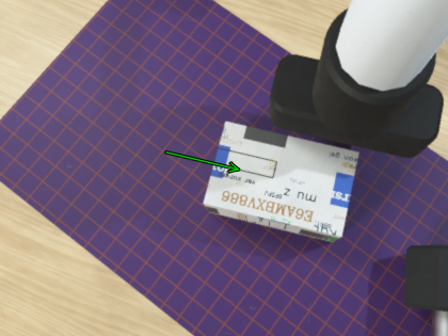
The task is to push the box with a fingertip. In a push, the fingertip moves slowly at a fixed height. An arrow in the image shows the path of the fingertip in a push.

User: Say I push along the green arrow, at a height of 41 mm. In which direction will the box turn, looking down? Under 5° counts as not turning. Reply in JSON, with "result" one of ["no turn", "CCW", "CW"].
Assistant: {"result": "no turn"}
